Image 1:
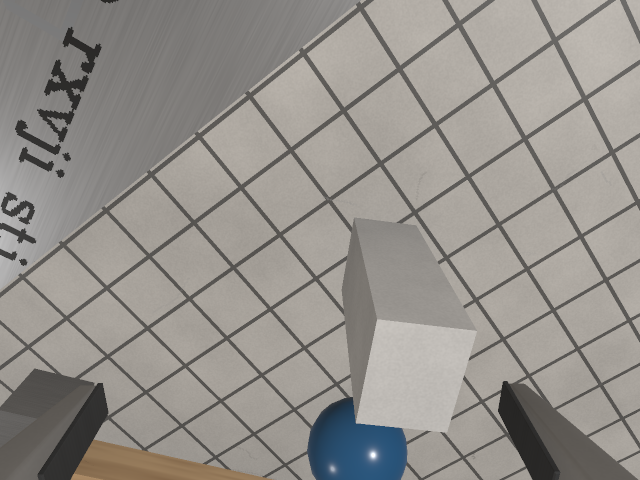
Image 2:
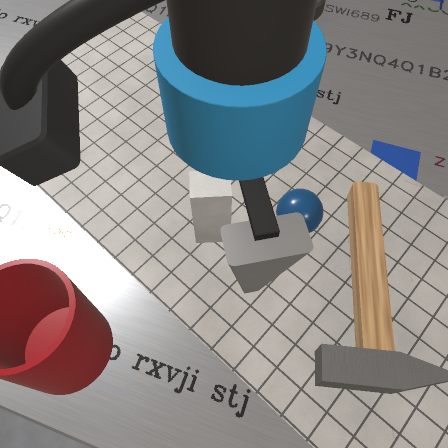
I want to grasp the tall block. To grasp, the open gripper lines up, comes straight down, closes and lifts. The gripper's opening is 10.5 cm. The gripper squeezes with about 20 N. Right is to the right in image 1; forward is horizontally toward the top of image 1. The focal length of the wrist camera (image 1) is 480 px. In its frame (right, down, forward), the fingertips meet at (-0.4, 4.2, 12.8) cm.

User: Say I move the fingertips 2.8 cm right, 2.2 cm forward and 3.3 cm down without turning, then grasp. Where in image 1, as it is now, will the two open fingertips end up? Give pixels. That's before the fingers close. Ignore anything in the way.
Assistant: (226, 269) and (559, 268)

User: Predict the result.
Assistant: It's held firmly, and lifts cleanly.
